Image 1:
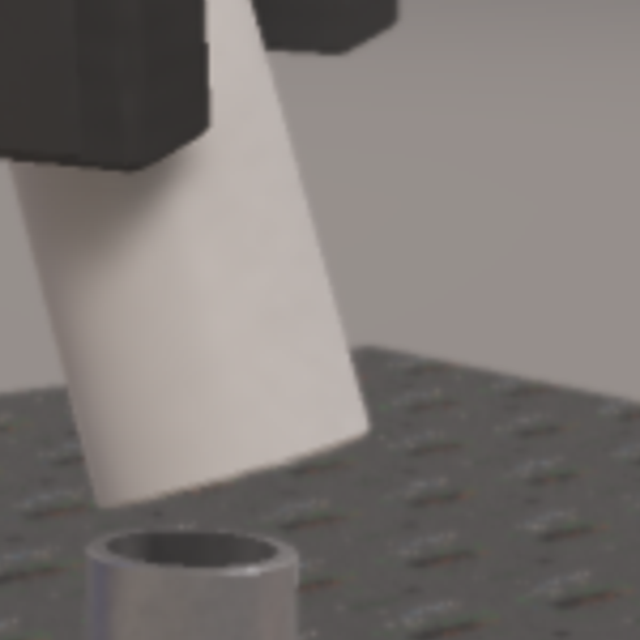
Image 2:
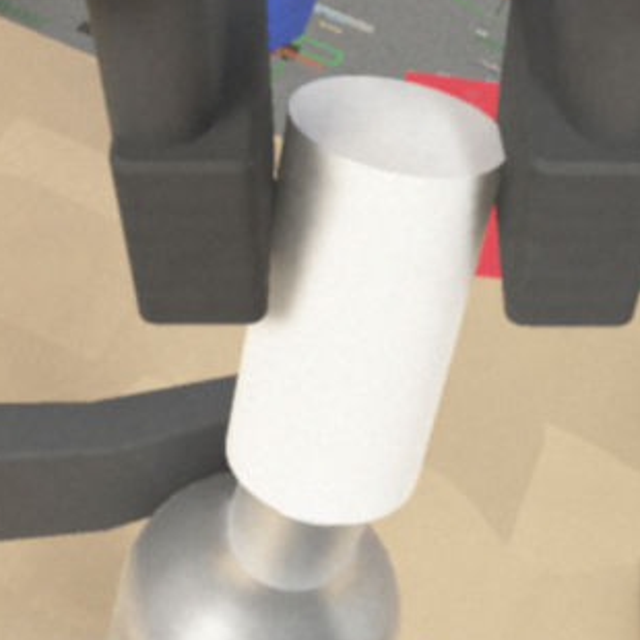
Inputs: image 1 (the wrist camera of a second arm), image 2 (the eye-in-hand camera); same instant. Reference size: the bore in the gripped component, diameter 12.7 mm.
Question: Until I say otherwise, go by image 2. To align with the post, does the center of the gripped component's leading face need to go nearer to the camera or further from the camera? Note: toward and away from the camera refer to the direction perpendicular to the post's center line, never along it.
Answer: Further

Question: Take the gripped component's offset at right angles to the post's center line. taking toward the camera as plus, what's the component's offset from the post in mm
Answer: +2.9 mm

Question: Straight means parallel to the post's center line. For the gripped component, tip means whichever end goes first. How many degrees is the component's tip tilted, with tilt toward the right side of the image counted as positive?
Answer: 7°

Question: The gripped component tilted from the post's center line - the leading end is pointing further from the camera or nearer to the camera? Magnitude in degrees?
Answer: Nearer, 17°

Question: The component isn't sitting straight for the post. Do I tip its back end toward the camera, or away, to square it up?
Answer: Toward

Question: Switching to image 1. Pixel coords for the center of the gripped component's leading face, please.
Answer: (234, 470)

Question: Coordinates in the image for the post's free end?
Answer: (192, 548)

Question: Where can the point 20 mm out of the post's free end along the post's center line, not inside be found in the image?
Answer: (204, 195)

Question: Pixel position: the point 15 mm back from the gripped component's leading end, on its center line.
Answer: (164, 211)

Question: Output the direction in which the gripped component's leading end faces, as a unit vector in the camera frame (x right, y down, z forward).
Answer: [0.26, 0.95, -0.15]

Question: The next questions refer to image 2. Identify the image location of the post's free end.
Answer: (318, 460)

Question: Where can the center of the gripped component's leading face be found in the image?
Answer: (321, 459)

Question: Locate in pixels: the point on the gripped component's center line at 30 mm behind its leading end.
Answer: (396, 134)

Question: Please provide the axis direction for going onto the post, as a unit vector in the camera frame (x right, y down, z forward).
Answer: [-0.22, 0.63, 0.75]

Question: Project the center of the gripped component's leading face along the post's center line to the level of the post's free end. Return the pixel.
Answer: (310, 488)

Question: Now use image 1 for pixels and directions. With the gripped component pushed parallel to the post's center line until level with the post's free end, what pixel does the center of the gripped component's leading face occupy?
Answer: (231, 556)
